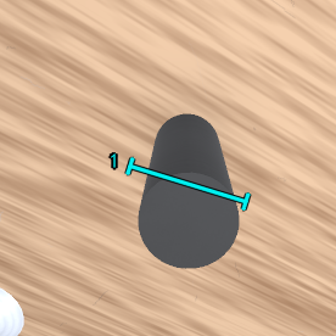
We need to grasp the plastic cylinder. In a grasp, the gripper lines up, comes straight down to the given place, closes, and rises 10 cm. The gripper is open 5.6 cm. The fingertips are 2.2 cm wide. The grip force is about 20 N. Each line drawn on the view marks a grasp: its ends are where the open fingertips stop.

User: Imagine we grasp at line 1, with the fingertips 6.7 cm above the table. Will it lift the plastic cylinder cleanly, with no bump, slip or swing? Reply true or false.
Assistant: true
